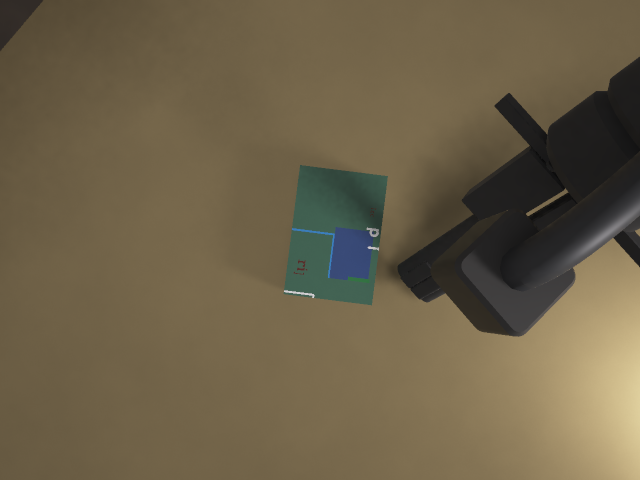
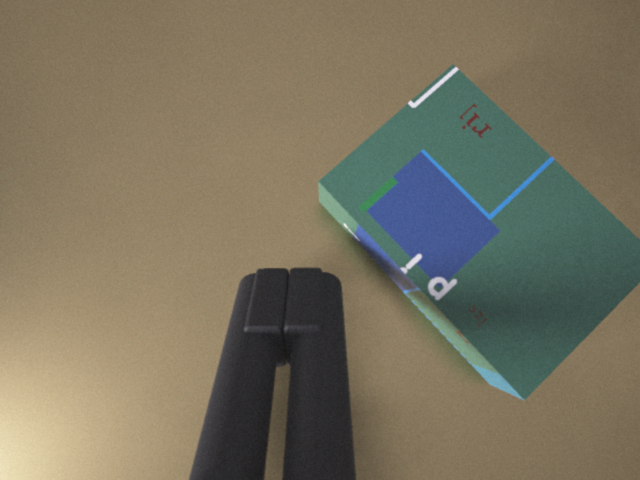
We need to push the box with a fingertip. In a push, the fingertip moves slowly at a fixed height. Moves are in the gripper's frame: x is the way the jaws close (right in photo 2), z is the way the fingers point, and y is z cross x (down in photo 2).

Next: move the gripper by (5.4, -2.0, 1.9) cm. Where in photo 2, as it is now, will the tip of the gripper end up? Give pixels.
(463, 192)

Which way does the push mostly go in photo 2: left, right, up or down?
right

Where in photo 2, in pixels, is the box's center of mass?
(471, 227)

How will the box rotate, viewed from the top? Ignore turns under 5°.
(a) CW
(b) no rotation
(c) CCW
a
